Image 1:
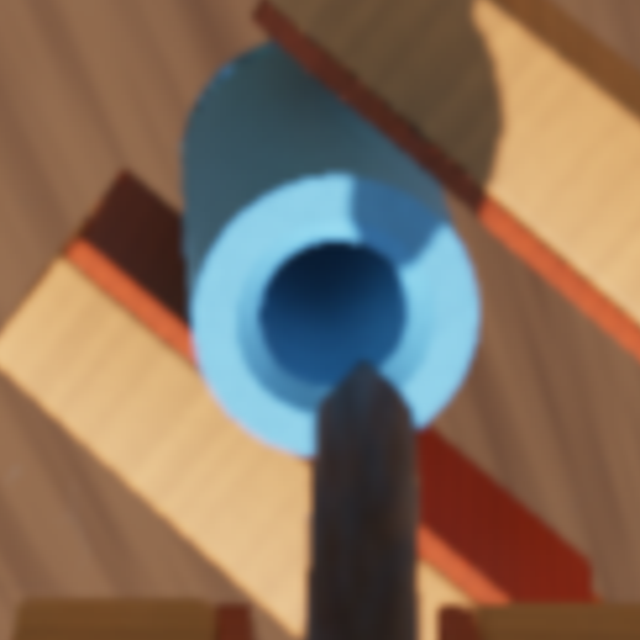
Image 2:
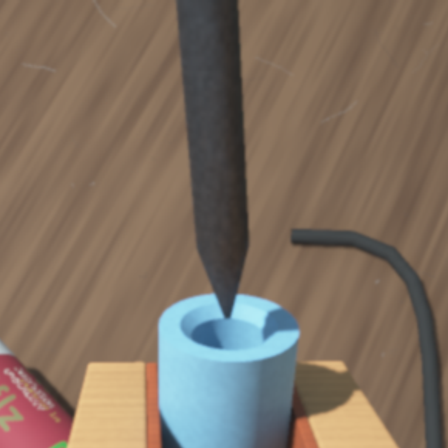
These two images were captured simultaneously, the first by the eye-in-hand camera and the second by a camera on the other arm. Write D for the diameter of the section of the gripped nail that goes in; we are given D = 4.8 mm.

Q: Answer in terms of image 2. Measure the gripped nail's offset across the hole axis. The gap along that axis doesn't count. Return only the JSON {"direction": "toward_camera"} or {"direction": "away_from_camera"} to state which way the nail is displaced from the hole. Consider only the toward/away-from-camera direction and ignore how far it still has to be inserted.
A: {"direction": "toward_camera"}

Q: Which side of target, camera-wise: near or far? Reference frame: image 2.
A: Near.

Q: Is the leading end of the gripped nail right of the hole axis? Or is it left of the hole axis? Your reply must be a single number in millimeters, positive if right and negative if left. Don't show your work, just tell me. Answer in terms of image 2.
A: 0

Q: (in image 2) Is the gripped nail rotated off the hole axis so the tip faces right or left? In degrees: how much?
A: Right, 6°
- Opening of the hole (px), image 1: [335, 320]
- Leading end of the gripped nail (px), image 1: [365, 366]
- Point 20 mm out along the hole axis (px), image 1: [366, 463]
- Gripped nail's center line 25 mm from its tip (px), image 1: [362, 601]
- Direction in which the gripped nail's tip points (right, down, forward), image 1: [0.08, -0.56, 0.82]
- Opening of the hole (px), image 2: [228, 325]
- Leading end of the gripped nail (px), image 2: [227, 317]
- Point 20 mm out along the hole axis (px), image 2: [240, 116]
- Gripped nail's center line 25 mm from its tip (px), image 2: [209, 32]
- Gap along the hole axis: 2 mm
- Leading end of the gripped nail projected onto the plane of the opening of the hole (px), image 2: [226, 336]
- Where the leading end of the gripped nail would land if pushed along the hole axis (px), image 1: [362, 352]

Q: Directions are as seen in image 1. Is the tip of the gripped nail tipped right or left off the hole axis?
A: Right

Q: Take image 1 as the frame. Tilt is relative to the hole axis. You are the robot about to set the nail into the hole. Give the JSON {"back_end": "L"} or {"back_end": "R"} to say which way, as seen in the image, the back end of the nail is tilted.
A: {"back_end": "L"}
